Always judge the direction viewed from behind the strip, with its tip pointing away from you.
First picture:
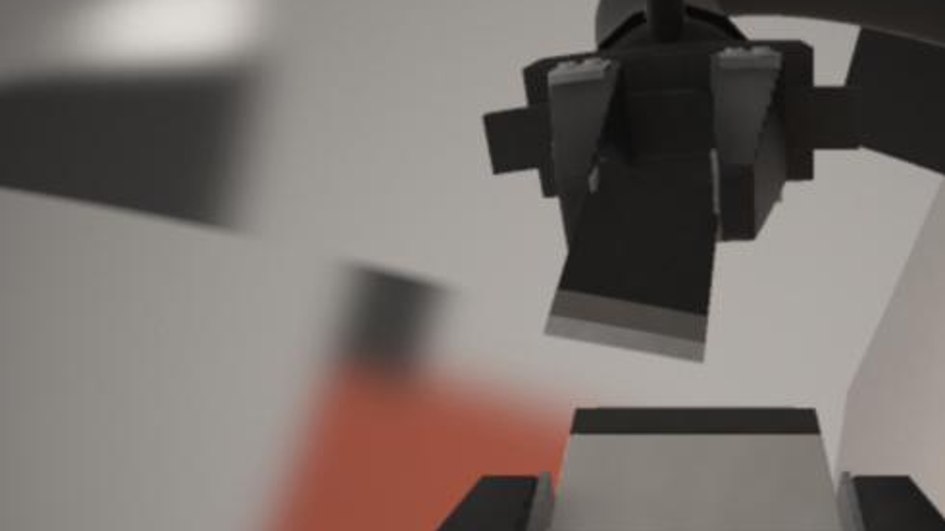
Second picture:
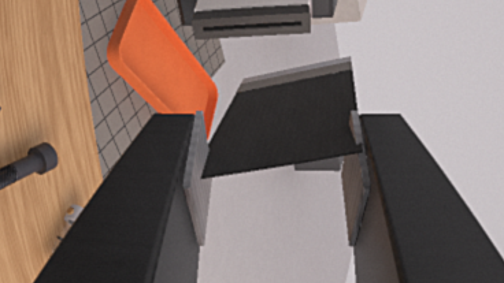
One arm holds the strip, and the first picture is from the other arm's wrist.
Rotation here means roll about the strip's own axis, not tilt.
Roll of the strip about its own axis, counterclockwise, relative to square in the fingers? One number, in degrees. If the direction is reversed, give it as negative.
15
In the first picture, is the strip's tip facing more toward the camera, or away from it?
Toward
